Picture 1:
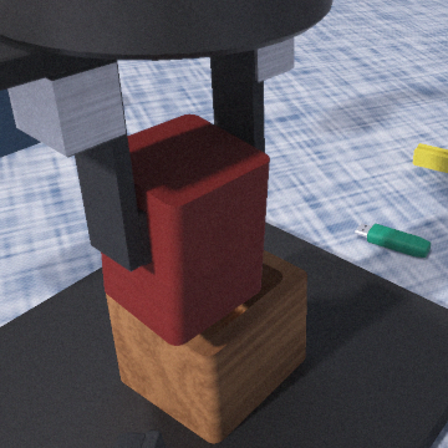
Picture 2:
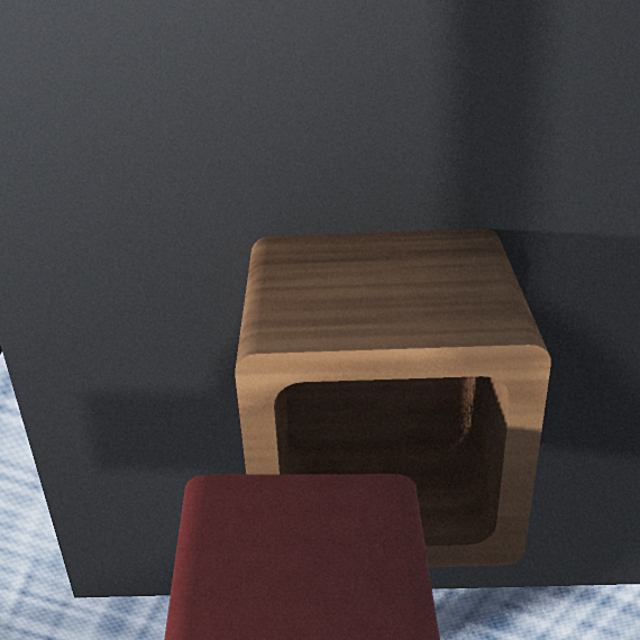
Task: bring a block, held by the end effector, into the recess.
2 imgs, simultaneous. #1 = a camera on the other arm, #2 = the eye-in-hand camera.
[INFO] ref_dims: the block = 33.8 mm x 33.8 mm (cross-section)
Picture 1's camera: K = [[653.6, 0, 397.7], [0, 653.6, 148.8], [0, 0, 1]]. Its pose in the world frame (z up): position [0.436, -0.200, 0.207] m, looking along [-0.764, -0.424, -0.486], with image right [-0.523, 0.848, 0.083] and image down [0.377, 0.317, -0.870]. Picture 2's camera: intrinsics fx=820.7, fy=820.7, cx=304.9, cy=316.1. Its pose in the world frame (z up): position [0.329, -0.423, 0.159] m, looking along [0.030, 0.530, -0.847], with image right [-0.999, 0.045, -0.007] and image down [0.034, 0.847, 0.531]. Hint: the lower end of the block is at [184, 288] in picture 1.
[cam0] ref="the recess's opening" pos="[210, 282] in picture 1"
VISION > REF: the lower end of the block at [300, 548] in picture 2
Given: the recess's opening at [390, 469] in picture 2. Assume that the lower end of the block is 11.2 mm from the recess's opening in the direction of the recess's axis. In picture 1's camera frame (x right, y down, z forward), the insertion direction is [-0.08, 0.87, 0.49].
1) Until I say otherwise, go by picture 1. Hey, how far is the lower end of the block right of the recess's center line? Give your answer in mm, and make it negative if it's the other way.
-8
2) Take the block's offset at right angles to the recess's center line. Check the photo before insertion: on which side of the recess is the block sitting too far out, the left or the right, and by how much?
The left, 8 mm
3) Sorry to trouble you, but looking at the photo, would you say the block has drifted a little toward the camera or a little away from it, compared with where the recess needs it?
toward
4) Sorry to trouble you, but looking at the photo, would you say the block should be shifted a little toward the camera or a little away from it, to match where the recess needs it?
away
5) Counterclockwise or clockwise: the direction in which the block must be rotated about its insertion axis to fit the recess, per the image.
counterclockwise
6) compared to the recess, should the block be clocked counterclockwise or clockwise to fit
counterclockwise
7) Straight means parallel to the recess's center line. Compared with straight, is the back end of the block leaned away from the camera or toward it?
Toward the camera
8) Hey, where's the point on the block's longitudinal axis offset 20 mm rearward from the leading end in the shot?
[184, 236]
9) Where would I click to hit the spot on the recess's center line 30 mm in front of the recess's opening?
[204, 207]
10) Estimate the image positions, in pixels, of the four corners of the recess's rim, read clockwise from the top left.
[126, 290], [210, 235], [288, 275], [209, 340]
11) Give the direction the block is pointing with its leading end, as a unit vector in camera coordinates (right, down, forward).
[-0.16, 0.85, 0.51]
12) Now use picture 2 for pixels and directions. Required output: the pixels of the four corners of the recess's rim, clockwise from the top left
[271, 383], [512, 375], [494, 544], [285, 549]
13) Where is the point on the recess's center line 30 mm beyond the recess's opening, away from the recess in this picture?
[409, 625]
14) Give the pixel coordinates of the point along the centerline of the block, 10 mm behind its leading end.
[300, 605]
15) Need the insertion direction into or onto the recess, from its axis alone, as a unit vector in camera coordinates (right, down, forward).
[0.01, -0.53, 0.85]
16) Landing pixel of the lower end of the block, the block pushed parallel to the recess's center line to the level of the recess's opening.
[301, 497]
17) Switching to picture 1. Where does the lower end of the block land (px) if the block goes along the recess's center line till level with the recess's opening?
[187, 315]
